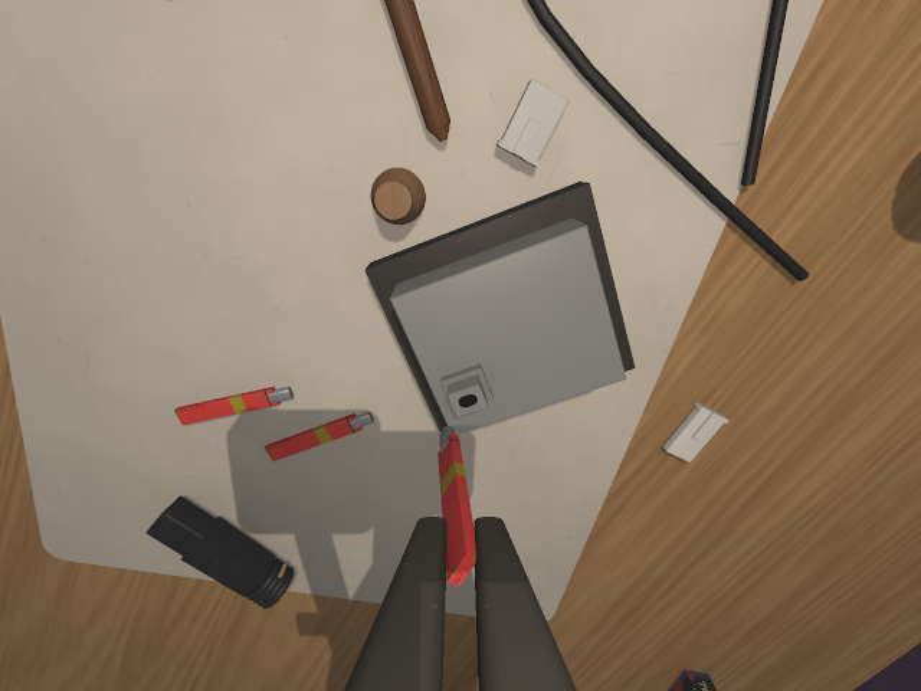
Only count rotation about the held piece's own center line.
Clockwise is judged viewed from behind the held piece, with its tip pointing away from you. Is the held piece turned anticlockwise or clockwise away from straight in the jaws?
Clockwise
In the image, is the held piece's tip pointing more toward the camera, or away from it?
Away
